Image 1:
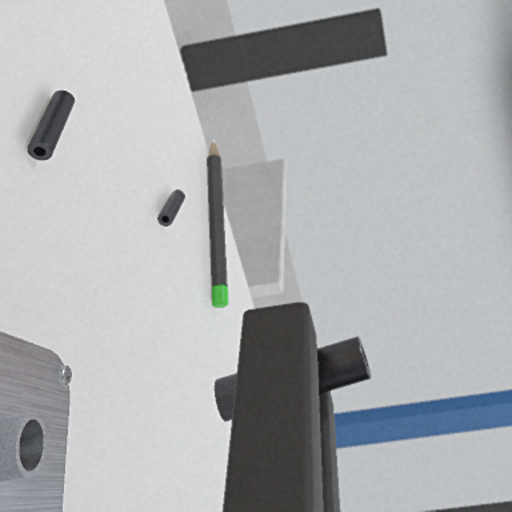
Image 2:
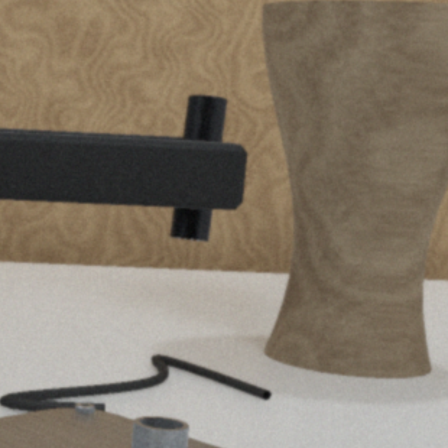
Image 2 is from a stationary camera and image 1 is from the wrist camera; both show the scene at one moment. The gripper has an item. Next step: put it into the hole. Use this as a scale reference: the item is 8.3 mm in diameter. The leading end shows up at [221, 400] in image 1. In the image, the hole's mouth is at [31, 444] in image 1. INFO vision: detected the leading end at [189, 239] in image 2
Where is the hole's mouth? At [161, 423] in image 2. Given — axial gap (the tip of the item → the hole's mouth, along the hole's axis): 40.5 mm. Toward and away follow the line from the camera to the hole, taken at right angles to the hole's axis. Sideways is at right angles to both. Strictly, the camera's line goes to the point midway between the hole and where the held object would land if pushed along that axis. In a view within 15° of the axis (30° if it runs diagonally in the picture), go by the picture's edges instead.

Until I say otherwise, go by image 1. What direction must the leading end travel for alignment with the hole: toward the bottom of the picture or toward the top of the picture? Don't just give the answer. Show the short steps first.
Leading end at [221, 400], hole at [31, 444]
Gap along the axis ≈ 40.5 mm
Pushed straight in, it lands at [33, 426]
Its miss has a component of 18.4 px toward the top of the picture
Scale that way ≈ 5.35 px/mm
Offset = 18.4 / 5.35 = 3.4 mm
=> down
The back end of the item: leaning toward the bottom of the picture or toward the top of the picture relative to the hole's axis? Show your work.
Leading end at [221, 400]
30 mm back along its center line: [362, 357]
If it were straight, that would be at [367, 379]
The difference has a component of 22.3 px toward the top of the picture
At about 5.42 px/mm, that's 22.3 / 5.42 = 4.1 mm
Its back end leans asin(4.1 / 30) = 8° that way, so its leading end points toward the bottom of the picture
=> up
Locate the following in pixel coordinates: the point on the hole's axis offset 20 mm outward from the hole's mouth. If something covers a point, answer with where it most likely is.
[124, 432]
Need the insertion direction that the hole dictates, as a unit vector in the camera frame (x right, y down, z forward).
[-0.98, 0.18, 0.09]
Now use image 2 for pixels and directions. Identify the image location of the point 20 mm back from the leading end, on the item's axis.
[201, 146]
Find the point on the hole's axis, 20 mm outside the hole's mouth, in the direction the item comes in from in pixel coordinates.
[169, 333]
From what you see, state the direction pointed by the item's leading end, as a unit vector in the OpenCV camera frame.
[-0.12, 0.99, 0.06]
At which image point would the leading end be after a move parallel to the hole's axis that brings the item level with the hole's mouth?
[172, 421]
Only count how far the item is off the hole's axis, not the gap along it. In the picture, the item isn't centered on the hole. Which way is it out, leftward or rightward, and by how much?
Rightward, 2.3 mm
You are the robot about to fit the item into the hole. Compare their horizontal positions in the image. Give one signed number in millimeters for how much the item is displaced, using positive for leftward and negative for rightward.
-2.3 mm
